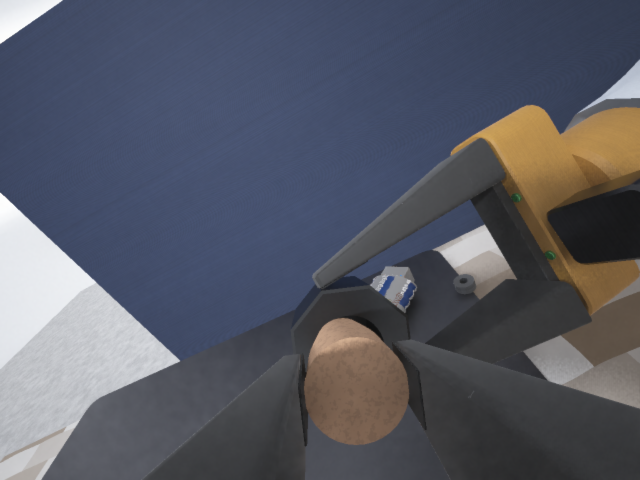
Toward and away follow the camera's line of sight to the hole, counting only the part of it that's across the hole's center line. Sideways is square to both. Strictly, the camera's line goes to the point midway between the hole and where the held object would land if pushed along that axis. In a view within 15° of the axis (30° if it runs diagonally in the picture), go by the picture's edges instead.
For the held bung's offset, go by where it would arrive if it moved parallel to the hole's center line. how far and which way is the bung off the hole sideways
3 mm left
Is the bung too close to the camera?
Yes.
